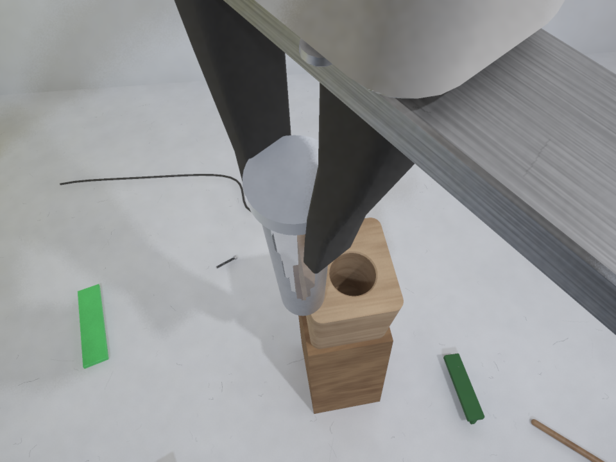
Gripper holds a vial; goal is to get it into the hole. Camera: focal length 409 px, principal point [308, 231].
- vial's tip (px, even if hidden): [302, 294]
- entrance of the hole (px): [352, 273]
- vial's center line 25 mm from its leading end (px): [301, 279]
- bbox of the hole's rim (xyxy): [329, 252, 376, 295]
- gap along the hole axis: 6.9 mm
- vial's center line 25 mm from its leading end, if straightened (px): [302, 275]
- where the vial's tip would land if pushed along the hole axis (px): [303, 299]
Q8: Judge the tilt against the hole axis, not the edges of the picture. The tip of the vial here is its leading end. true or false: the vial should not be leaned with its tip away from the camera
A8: true
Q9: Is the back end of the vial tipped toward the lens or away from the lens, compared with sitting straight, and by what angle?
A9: Toward the lens, 4.7°
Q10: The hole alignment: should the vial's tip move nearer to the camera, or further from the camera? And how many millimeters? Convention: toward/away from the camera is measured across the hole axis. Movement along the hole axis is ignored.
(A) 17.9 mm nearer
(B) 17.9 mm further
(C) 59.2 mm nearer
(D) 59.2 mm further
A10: B
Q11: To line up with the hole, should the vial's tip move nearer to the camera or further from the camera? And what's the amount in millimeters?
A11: 17.9 mm further
